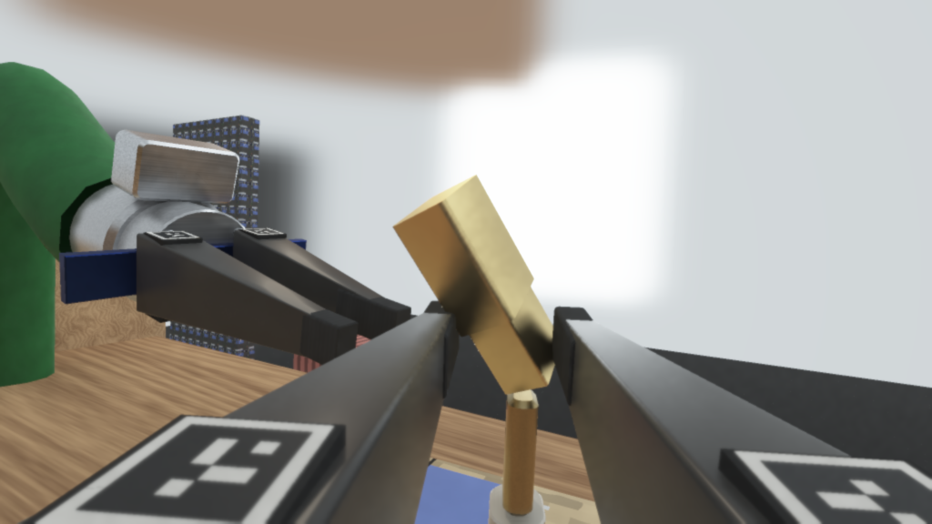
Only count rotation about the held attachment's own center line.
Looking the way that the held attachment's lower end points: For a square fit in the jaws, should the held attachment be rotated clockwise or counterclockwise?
counterclockwise
